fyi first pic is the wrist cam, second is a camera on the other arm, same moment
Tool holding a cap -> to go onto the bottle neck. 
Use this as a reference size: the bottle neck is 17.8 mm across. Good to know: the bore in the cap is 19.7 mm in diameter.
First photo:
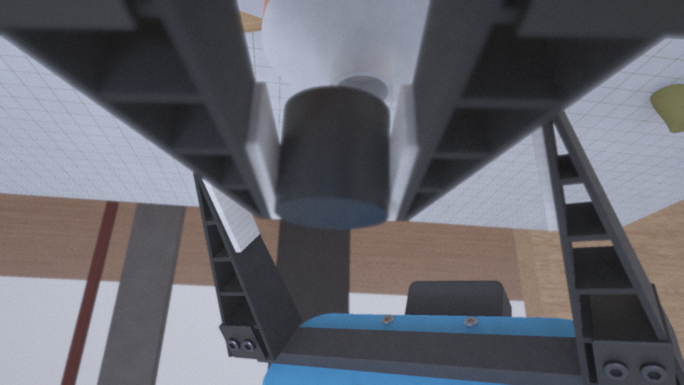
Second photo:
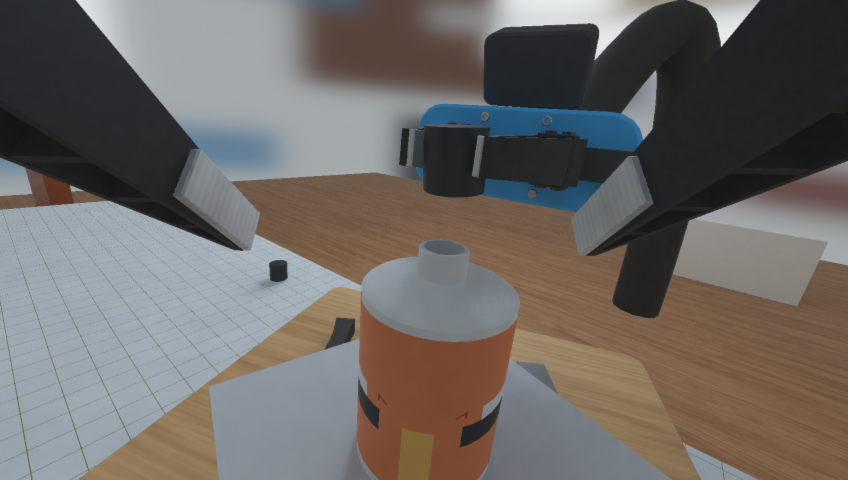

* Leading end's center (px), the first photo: (337, 113)
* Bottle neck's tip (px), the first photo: (361, 92)
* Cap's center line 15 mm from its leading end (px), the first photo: (333, 176)
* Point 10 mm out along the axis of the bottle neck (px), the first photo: (361, 123)
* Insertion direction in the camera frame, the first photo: [0.02, -0.92, 0.40]
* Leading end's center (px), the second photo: (453, 190)
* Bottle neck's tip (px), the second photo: (444, 247)
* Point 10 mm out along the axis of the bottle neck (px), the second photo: (447, 220)
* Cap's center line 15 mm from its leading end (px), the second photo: (455, 150)
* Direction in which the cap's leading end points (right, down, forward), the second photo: [-0.02, 0.93, 0.36]
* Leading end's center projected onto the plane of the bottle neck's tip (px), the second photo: (448, 233)
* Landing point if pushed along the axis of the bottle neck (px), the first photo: (339, 51)

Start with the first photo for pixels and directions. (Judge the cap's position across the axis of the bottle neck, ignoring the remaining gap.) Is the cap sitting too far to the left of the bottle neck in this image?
Yes

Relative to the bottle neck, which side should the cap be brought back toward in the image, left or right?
Right

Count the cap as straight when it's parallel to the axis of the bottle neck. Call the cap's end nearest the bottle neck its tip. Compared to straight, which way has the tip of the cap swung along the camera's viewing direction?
Toward the camera

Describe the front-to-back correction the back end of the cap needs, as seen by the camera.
Leaning toward the camera

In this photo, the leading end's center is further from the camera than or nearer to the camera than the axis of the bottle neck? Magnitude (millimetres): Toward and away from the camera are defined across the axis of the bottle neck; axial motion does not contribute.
16.2 mm nearer

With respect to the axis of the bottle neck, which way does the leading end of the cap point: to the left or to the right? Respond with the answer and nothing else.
Right

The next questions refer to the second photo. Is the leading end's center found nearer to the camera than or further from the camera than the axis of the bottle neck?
Further
